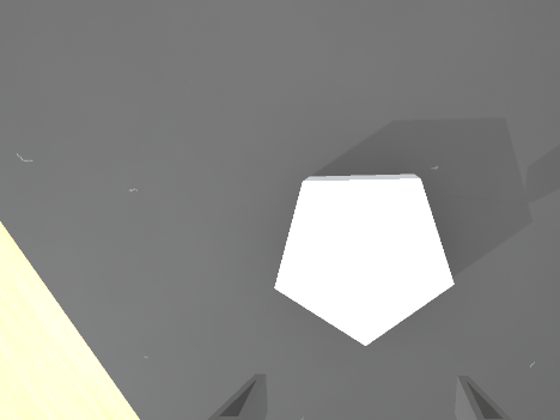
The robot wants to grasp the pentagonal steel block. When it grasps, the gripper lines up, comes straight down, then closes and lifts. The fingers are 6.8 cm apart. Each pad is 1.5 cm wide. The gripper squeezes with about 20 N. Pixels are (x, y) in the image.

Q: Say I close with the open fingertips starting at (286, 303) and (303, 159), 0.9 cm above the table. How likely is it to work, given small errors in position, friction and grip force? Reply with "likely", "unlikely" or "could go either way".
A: could go either way
